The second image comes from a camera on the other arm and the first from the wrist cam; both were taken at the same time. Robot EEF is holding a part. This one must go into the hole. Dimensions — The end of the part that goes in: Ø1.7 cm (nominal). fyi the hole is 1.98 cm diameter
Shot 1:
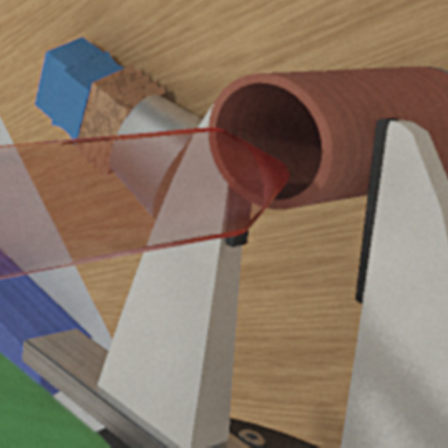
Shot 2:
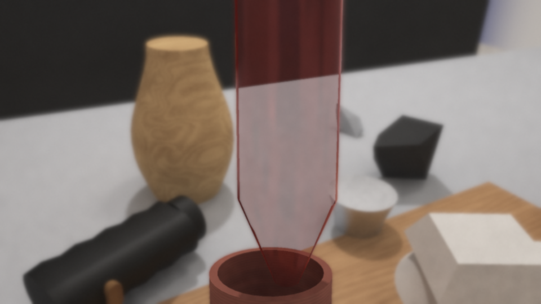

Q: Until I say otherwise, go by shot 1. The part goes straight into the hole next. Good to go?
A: No. Move the part 5.4 mm up in the image. Then slide it straight in.
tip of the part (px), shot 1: (277, 172)
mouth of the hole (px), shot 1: (265, 140)
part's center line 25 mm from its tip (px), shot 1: (171, 187)
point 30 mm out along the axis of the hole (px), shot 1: (137, 154)
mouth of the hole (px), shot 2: (270, 270)
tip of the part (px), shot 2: (286, 281)
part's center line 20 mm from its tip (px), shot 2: (287, 170)
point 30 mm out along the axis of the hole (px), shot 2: (270, 109)
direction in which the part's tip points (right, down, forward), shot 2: [0.00, 0.99, 0.17]
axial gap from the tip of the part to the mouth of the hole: 0.2 mm
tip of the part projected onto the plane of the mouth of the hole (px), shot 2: (286, 282)
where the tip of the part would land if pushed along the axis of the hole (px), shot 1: (277, 172)
